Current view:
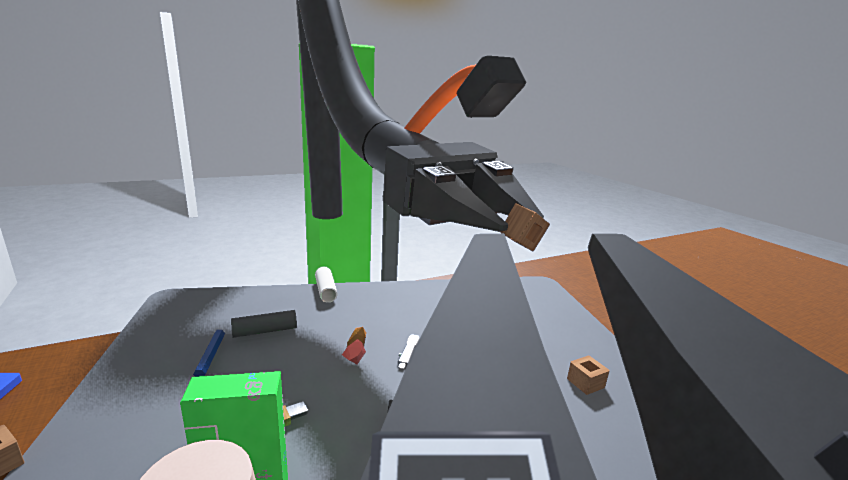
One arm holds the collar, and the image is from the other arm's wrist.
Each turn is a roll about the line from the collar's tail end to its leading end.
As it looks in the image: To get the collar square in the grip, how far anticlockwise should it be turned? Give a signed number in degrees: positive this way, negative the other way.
32
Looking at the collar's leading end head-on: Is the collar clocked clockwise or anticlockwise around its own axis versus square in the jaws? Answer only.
clockwise
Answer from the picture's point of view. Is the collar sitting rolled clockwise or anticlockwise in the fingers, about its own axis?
clockwise
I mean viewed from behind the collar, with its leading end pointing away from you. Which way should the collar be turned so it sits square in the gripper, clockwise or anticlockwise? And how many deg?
clockwise, 32°
